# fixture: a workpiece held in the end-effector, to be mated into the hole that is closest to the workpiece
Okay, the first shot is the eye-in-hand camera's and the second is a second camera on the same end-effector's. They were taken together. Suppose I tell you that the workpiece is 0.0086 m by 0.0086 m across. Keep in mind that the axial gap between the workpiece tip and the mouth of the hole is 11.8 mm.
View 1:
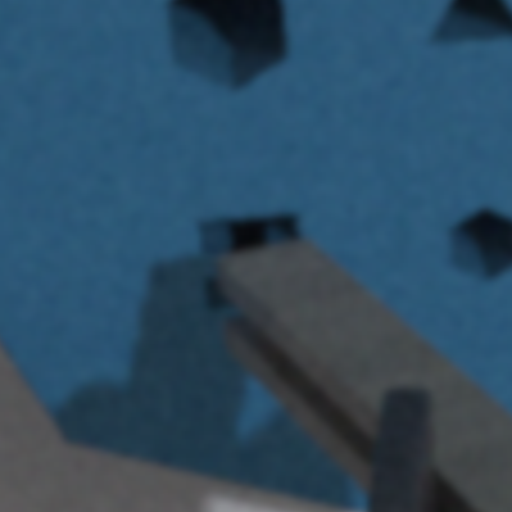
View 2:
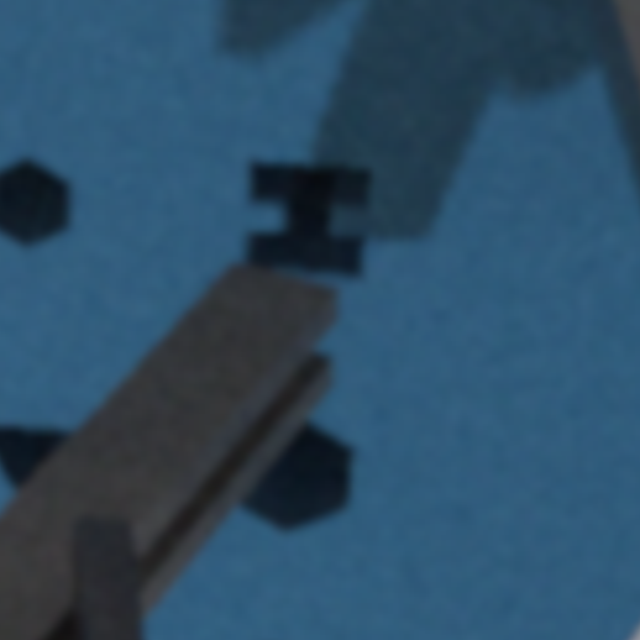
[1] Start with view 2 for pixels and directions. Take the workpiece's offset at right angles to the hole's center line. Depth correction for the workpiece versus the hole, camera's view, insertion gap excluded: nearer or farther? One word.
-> nearer
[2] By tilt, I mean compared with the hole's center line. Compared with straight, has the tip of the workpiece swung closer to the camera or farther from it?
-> closer
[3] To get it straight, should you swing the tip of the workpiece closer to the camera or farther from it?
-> farther
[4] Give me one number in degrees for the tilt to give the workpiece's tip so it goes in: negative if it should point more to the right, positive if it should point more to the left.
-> +19.4°
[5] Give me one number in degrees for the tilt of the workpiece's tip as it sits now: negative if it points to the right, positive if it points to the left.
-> -19.4°
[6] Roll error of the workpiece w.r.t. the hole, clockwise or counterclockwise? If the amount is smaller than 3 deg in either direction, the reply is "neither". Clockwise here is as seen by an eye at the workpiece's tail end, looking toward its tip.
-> neither
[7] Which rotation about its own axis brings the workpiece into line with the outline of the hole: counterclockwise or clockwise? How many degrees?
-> counterclockwise, 0.5 deg
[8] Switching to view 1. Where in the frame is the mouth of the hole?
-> (251,264)
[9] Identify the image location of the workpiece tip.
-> (266,293)
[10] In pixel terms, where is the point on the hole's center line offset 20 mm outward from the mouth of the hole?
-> (260,367)
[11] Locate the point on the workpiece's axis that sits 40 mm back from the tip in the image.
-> (469,484)
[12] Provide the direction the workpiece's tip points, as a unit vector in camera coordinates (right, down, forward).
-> [-0.48, -0.42, 0.77]
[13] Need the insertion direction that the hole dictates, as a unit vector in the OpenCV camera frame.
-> [-0.16, -0.52, 0.84]
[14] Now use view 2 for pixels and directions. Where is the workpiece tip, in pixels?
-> (282,324)
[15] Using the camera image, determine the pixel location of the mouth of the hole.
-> (308,220)
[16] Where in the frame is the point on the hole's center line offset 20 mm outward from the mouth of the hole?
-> (294,343)
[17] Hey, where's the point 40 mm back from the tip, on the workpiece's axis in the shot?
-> (34,611)
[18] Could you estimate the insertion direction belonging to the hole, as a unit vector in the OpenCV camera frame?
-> [0.16, -0.56, 0.81]
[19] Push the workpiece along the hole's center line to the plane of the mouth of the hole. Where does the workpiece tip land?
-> (291,254)
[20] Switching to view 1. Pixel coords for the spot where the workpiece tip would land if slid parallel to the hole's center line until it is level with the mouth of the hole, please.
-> (261,235)
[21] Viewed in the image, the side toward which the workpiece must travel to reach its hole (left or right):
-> Left
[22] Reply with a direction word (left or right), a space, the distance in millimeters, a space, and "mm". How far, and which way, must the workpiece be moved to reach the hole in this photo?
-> left 1.1 mm
